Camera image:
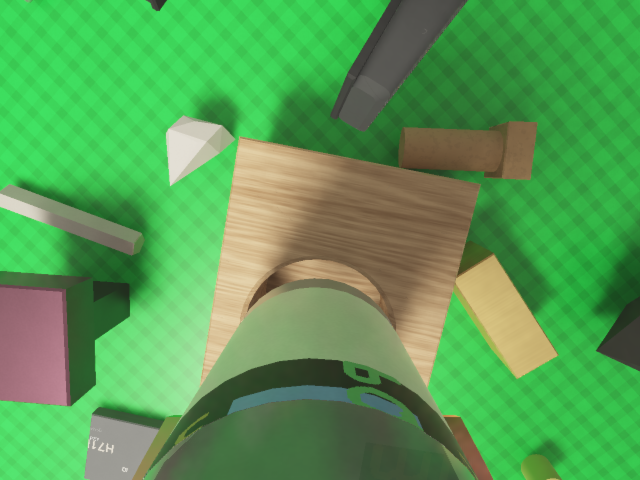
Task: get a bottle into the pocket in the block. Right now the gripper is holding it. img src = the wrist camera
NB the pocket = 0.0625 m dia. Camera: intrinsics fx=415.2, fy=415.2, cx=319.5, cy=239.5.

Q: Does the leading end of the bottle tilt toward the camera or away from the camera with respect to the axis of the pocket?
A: away

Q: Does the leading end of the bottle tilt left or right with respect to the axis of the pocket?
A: left

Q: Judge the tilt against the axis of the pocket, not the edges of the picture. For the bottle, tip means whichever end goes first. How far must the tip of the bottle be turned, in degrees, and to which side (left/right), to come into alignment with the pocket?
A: 2 degrees, right

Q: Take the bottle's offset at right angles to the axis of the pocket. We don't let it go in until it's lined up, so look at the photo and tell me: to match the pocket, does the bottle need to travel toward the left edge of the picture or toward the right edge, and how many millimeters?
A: Toward the left edge, 0.9 mm

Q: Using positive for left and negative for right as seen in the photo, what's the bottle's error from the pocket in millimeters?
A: -0.9 mm

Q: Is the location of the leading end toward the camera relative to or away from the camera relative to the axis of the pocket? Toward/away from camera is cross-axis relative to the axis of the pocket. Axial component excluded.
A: away

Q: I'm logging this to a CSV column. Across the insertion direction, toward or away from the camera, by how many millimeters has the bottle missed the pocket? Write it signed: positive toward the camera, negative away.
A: -0.8

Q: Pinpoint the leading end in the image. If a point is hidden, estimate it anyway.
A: (315, 358)

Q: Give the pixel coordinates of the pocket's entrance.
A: (317, 332)

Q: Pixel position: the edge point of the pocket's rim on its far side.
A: (307, 400)

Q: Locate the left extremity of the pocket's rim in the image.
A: (244, 322)

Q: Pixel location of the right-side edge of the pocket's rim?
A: (390, 343)

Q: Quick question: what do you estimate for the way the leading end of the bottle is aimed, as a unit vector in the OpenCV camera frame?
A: [0.00, -0.11, 0.99]

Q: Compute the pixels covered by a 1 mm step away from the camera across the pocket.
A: 2.2

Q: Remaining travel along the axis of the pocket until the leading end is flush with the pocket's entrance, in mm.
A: 22.8 mm

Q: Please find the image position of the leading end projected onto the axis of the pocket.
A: (313, 356)

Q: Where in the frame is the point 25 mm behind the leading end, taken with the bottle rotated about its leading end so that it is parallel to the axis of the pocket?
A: (311, 394)

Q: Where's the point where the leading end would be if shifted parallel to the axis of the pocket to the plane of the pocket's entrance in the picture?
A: (319, 334)
